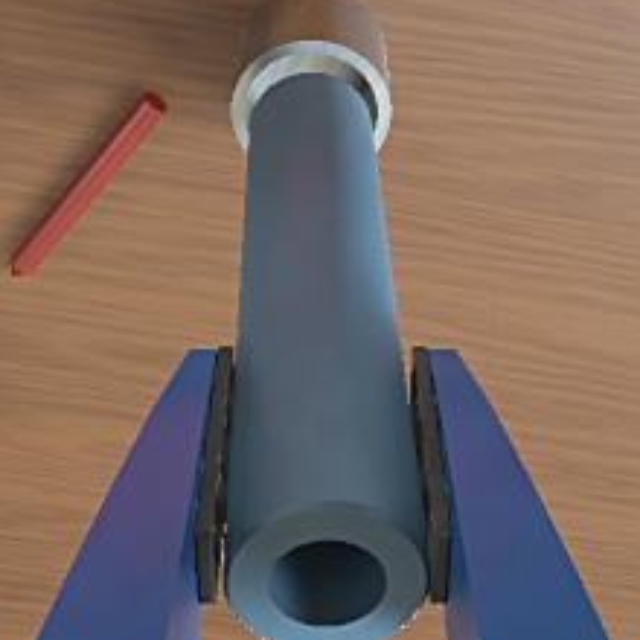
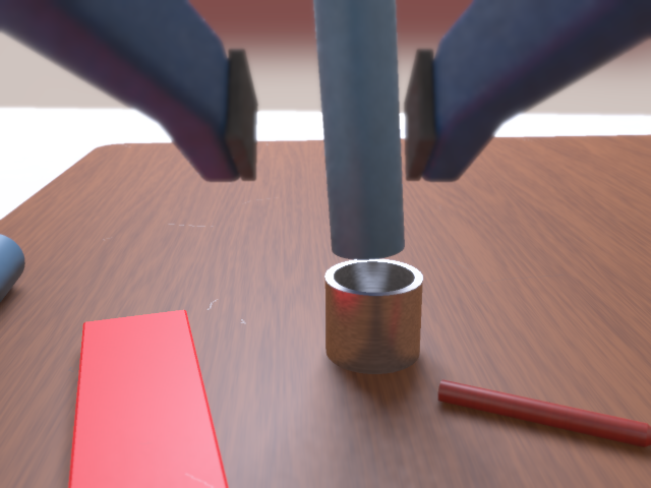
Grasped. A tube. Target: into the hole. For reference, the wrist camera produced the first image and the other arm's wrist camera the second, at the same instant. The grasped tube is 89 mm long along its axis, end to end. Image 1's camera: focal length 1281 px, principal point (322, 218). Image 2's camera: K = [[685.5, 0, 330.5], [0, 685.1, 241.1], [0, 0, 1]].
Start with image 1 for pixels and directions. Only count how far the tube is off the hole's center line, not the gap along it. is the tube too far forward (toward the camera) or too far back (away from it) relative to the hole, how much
too far forward, 1.6 mm
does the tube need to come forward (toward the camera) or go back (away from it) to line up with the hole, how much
back, 1.6 mm
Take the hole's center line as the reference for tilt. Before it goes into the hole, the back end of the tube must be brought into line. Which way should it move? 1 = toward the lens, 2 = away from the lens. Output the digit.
2
